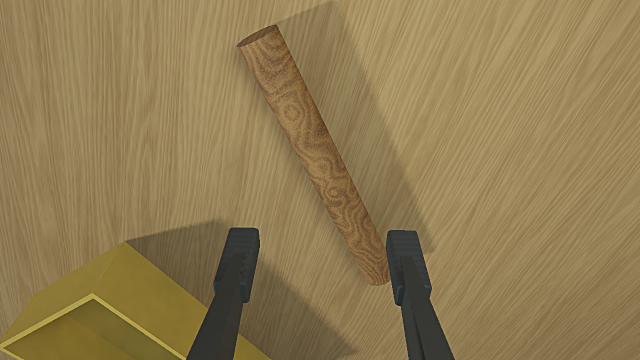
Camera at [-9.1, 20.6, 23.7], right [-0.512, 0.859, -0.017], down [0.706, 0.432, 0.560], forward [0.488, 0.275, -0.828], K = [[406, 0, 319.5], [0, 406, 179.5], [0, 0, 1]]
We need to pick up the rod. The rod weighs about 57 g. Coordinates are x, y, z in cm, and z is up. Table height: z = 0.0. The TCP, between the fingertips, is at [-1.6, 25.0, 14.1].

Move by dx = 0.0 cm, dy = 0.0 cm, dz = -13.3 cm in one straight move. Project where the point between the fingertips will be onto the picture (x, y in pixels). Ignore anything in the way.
[325, 84]

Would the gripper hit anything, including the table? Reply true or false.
true

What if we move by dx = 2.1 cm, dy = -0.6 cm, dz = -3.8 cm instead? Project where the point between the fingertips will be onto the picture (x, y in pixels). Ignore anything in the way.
[286, 201]

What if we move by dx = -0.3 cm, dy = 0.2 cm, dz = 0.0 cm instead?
[333, 234]

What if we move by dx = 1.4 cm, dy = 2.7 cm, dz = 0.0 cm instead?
[366, 294]

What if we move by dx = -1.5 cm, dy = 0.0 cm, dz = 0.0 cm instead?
[349, 205]
